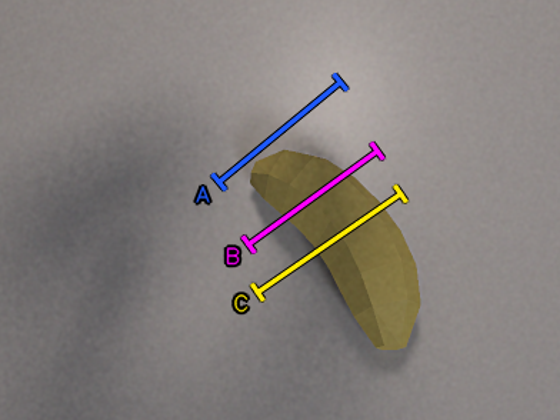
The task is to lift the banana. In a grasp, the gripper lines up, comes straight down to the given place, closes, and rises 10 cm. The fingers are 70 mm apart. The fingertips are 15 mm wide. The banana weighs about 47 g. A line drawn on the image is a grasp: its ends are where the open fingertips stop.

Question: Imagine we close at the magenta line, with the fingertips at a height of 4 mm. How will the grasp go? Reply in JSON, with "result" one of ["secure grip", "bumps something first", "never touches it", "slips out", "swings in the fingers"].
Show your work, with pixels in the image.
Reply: Open fingertips: [248, 244] and [377, 151]
Way in: clear.
The fingers overlap it by 24 mm from their tips.
Width at the pads: 32 mm
Once gripped, the pads press on it about 5° from head-on.
Weight: about 47 g
Center of mass: [341, 229], 23 mm horizontally from the middle of where it's gripped
The pads can hold that.
Answer: {"result": "secure grip"}
